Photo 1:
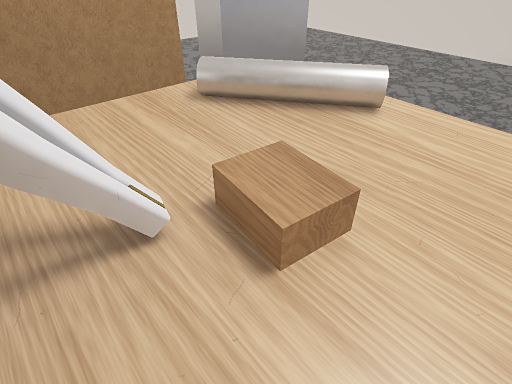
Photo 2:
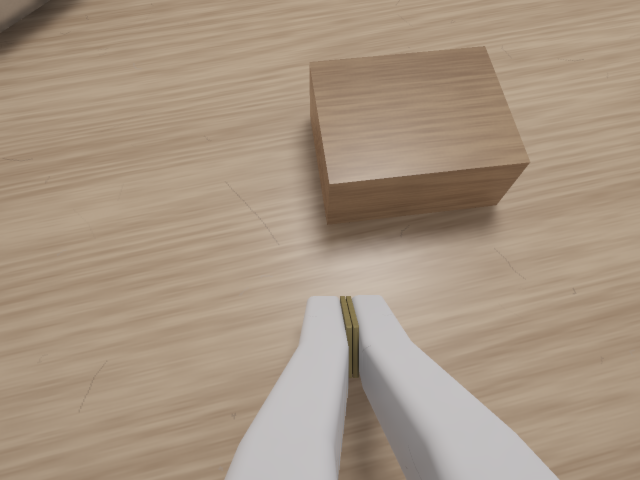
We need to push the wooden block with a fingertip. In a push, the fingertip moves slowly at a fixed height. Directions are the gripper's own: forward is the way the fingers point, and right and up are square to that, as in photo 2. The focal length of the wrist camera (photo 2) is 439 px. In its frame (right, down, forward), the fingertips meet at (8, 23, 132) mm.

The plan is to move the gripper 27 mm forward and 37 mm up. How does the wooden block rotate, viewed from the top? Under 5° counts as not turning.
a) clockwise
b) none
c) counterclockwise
a
